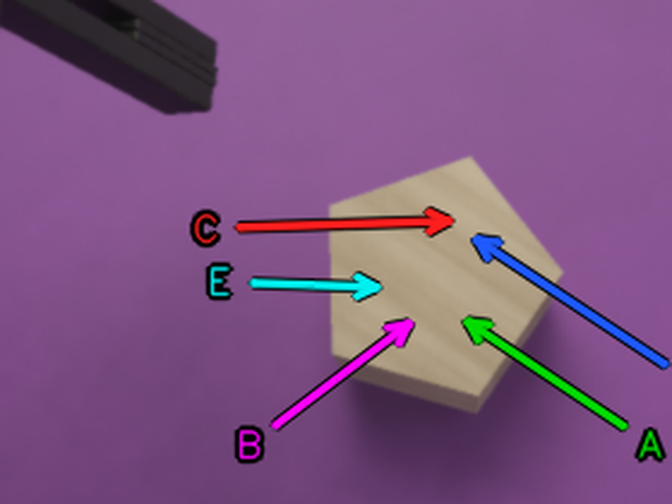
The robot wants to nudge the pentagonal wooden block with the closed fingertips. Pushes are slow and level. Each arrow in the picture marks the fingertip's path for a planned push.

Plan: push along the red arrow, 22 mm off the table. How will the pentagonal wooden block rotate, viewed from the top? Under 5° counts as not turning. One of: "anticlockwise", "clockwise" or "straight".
clockwise
